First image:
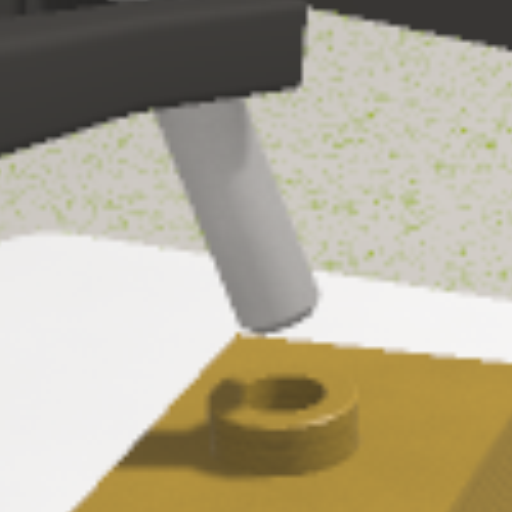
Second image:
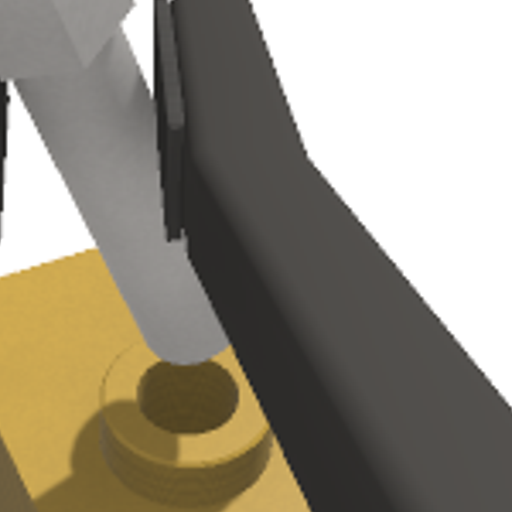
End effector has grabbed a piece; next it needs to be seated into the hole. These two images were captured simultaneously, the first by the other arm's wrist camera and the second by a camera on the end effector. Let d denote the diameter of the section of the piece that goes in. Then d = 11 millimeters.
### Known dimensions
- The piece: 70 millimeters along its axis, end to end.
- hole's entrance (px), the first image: [282, 393]
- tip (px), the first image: [283, 319]
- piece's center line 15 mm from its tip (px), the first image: [241, 213]
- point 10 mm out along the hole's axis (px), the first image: [278, 322]
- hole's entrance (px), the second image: [187, 394]
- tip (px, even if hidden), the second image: [195, 326]
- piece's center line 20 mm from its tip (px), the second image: [143, 216]
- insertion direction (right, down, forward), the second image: [-0.01, 0.81, 0.58]
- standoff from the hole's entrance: 10 mm
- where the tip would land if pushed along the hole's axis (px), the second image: [193, 392]
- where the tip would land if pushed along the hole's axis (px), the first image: [287, 394]
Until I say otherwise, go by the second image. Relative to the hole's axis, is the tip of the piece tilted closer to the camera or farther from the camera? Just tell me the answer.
farther
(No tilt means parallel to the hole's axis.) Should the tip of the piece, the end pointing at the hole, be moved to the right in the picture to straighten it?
No
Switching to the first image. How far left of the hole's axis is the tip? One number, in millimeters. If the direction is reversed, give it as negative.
-1
